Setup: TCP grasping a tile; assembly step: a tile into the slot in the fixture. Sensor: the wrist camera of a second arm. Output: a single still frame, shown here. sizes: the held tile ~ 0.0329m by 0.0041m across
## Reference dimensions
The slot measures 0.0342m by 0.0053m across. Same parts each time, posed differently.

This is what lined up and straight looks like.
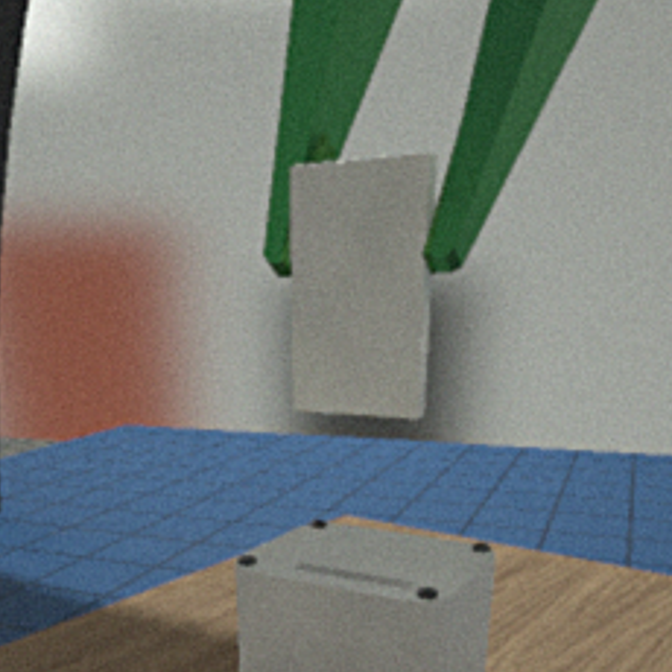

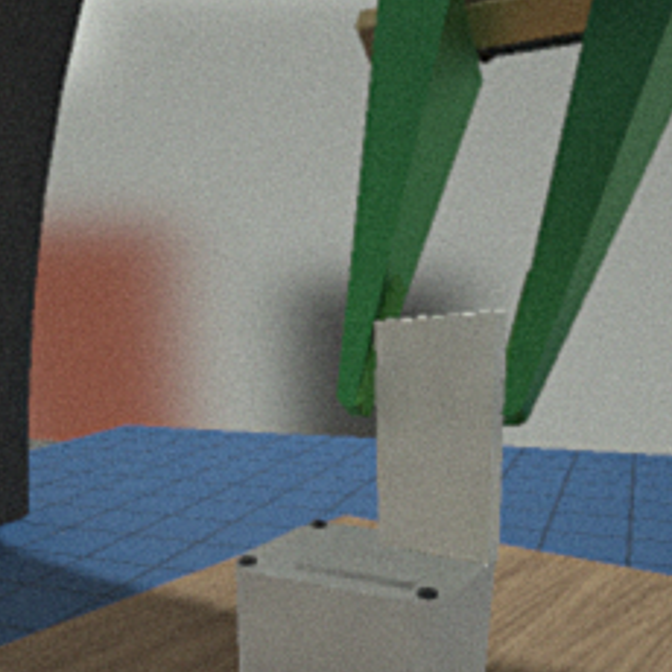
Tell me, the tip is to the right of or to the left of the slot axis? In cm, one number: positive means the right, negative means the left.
2.0
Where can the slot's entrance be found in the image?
(353,575)
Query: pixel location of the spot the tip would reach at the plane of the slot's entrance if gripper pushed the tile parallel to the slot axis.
(432,593)

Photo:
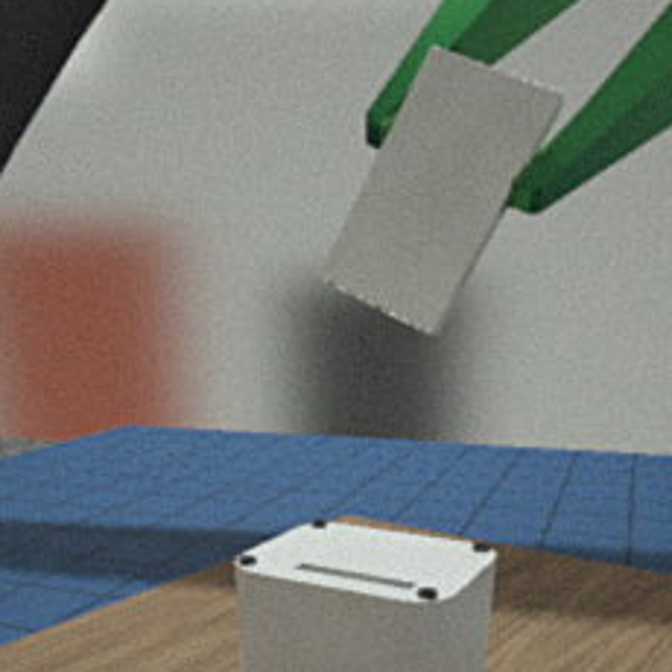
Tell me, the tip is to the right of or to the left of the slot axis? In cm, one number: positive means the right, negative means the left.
0.4
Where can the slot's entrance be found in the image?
(353,575)
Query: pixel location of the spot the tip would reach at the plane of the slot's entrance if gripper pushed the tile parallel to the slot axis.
(369,565)

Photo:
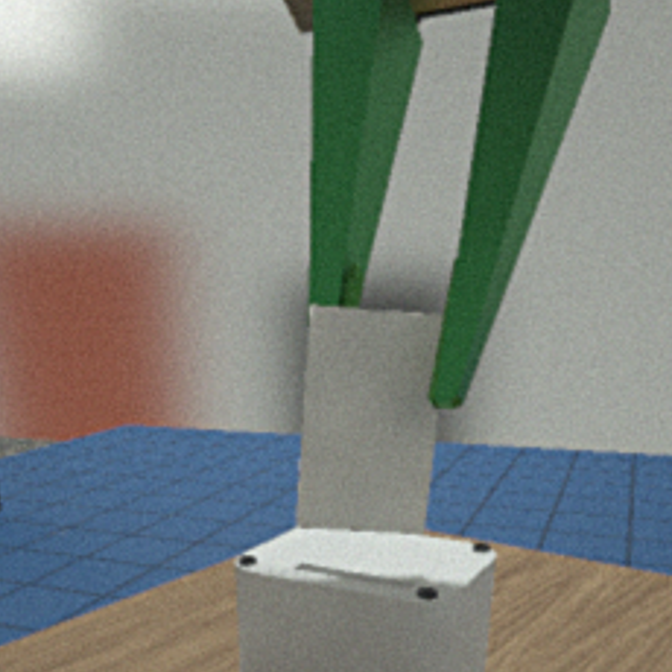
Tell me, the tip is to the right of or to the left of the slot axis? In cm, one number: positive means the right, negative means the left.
0.1
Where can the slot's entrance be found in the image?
(353,575)
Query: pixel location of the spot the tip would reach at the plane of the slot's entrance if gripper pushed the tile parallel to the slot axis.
(358,572)

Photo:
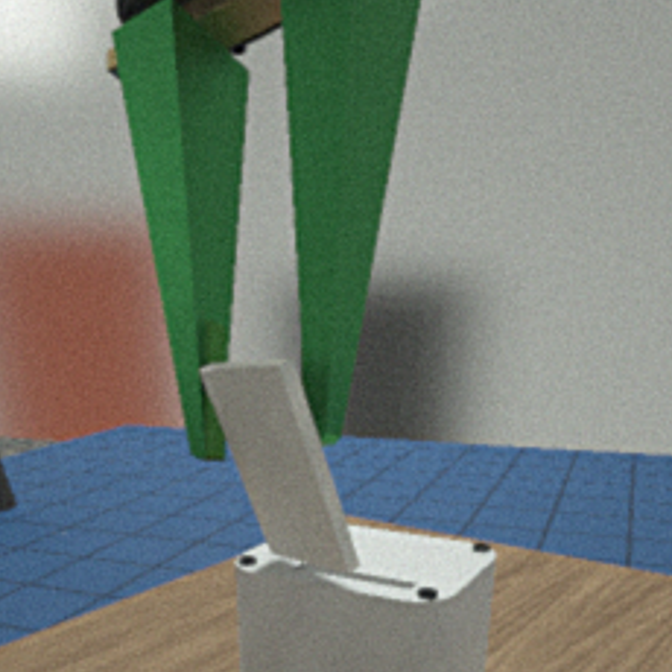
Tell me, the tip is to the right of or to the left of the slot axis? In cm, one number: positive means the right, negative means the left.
-1.0
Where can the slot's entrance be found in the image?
(353,575)
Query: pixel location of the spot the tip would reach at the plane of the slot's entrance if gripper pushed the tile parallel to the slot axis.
(313,573)

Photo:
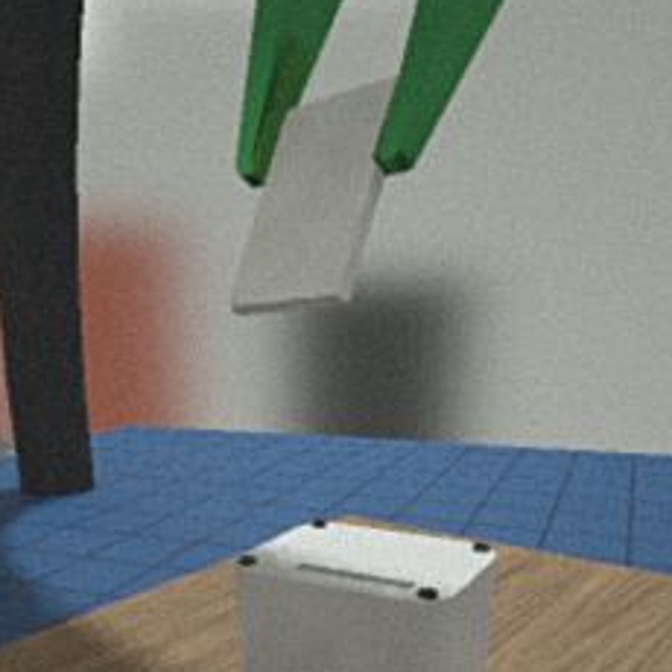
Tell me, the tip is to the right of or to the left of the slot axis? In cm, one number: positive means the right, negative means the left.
-1.7
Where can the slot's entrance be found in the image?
(353,575)
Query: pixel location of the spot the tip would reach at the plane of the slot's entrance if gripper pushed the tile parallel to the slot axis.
(289,576)

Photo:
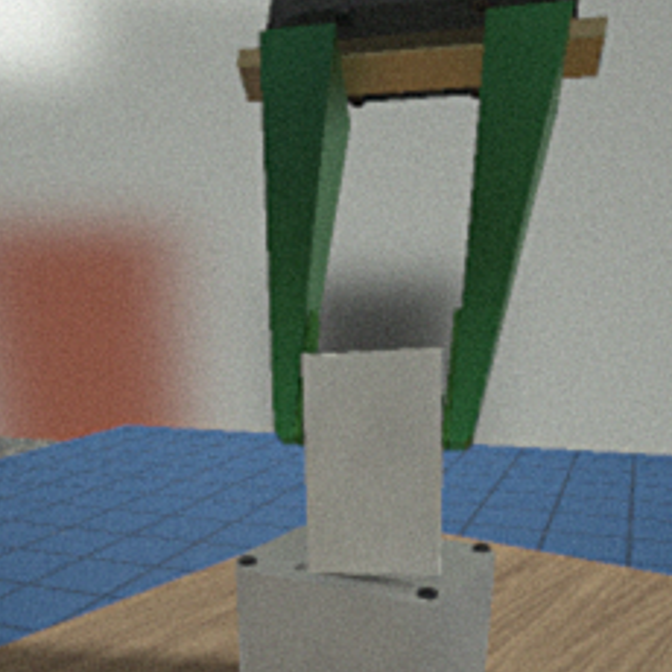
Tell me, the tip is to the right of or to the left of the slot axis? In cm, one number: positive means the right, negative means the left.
0.5
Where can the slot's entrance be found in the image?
(353,575)
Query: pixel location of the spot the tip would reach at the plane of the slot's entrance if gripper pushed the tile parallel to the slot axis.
(373,584)

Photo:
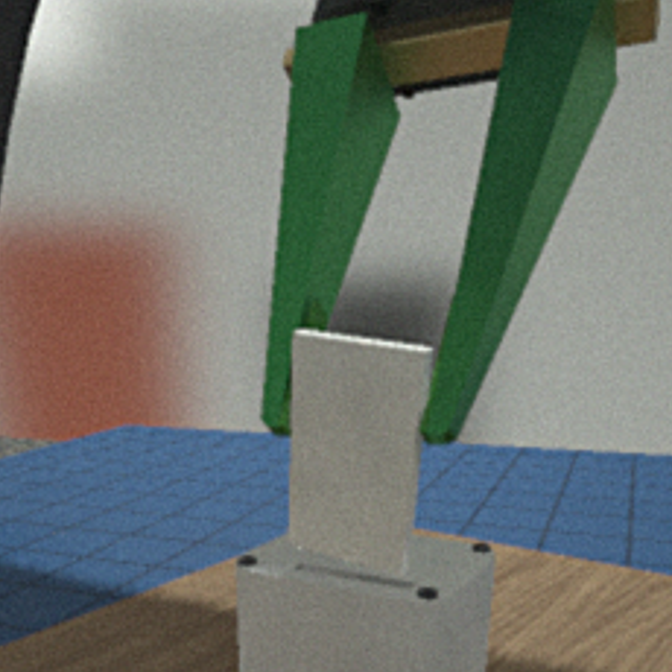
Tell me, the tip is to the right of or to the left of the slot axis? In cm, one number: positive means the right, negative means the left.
-0.2
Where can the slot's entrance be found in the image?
(353,575)
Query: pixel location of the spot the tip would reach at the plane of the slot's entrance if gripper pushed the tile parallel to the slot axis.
(346,580)
